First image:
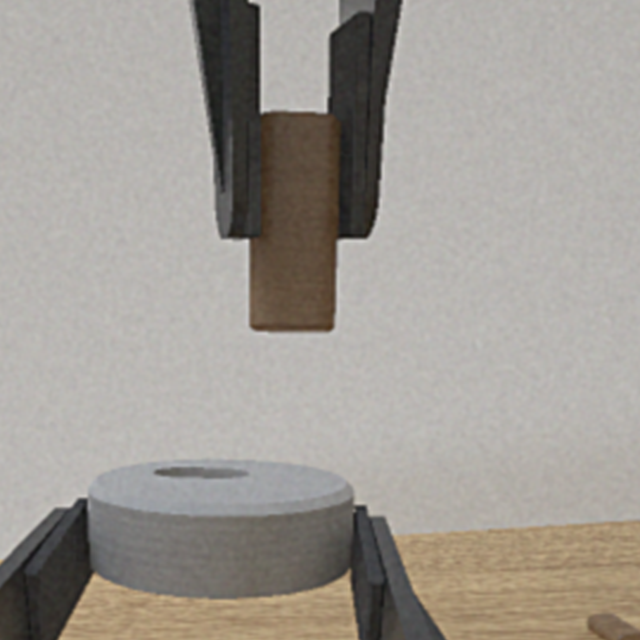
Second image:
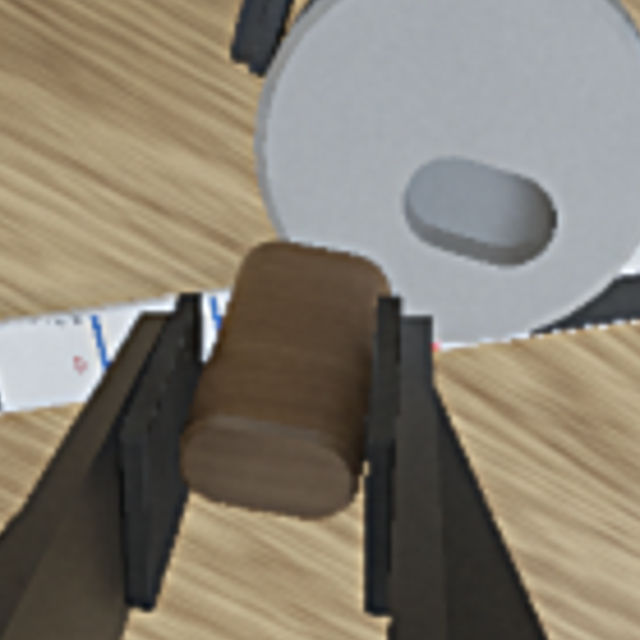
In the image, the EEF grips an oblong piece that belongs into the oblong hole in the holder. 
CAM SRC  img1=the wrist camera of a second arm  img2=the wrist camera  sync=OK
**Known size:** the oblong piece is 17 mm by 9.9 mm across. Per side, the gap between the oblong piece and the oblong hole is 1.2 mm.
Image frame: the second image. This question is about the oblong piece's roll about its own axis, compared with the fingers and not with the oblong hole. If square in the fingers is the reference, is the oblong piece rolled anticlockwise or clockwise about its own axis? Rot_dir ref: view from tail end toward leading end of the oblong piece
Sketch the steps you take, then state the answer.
Across its leading end, its midline runs from (246,271) to (383,296)
Square in the fingers, that would run from (246,281) to (384,286)
So it's rolled about 9° clockwise
Answer: clockwise

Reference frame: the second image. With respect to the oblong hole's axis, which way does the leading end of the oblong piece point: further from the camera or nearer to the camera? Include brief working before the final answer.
If it were straight, the oblong piece would be seen about 21° from end-on
It's seen about 27° from end-on
Its tail end leans 27 - 21 = 6° further from the camera, so its leading end points nearer to the camera
Answer: nearer

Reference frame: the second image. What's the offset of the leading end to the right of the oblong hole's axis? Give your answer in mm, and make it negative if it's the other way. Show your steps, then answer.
Leading end at (315,283), oblong hole at (479,212)
Gap along the axis ≈ 27.4 mm
Pushed straight in, it lands at (336,206)
Its miss has a component of 143.2 px to the left
Scale that way ≈ 8.1 px/mm
Offset = 143.2 / 8.1 = 17.7 mm
Answer: -17.7

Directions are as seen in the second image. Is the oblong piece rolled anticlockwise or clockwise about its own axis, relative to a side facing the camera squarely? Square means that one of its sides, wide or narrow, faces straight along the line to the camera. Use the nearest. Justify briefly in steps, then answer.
Across its leading end, its midline runs from (246,271) to (383,296)
Square to the camera, that would run from (247,266) to (382,300)
So it's rolled about 4° anticlockwise
Answer: anticlockwise
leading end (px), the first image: (292,331)
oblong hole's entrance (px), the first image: (201,472)
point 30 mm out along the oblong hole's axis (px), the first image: (201,315)
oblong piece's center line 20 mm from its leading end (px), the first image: (294,222)
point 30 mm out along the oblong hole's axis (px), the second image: (478,300)
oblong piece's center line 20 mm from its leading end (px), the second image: (292,373)
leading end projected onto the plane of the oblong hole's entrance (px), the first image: (288,470)

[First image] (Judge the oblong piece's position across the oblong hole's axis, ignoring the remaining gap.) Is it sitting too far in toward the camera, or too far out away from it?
Too far out away from it

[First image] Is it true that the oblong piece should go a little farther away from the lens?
No
